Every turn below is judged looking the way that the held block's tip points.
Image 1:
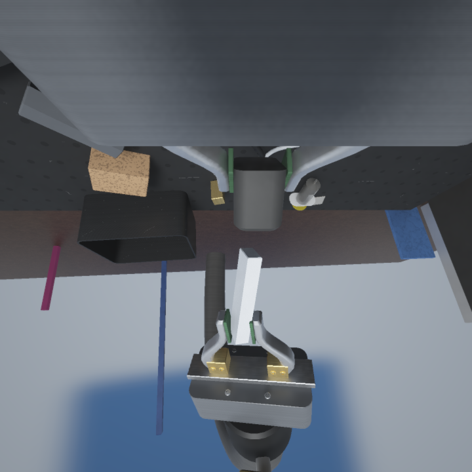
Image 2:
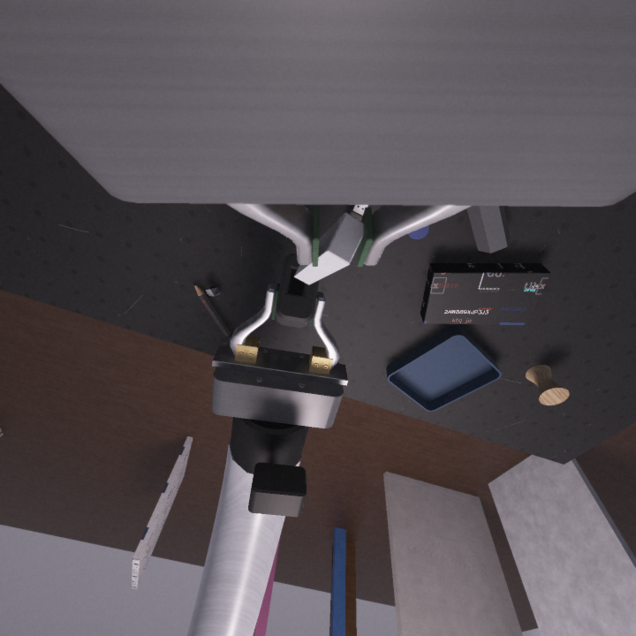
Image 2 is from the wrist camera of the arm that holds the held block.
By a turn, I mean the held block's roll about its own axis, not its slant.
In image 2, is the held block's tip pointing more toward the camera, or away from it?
away
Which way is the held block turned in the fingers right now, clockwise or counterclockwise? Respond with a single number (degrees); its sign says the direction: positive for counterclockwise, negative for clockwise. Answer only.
-27
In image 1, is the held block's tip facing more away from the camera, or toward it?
toward
